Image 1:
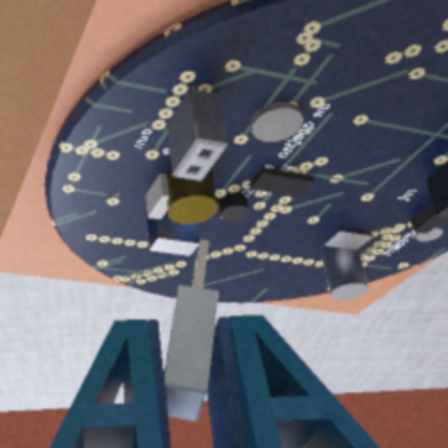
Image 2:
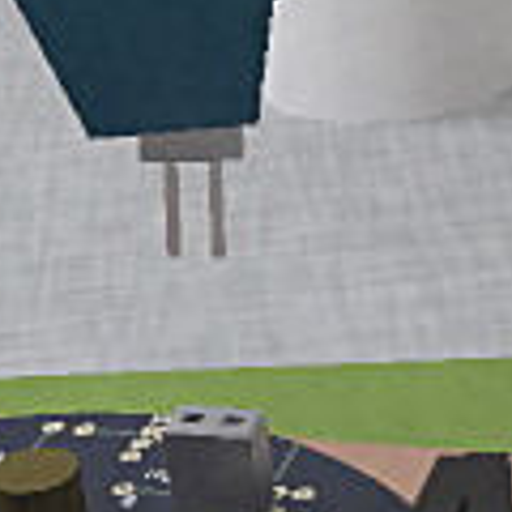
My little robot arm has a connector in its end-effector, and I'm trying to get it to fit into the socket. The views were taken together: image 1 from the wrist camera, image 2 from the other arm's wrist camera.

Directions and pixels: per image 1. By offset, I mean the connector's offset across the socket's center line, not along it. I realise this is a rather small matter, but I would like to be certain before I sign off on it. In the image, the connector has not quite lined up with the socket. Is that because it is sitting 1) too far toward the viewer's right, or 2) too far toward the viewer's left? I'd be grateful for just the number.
2
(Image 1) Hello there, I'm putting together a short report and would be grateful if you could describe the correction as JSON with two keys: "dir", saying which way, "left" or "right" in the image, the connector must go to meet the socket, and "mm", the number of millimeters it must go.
{"dir": "right", "mm": 1.2}
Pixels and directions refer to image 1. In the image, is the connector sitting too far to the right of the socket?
No
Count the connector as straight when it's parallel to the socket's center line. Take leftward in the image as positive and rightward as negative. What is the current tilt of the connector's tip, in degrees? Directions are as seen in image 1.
-12°
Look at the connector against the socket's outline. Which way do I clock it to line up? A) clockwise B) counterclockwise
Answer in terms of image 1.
A
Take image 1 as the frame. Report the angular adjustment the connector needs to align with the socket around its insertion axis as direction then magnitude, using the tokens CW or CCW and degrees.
CW 18
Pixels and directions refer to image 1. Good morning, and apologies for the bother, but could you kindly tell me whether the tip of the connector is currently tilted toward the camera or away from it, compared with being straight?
Away
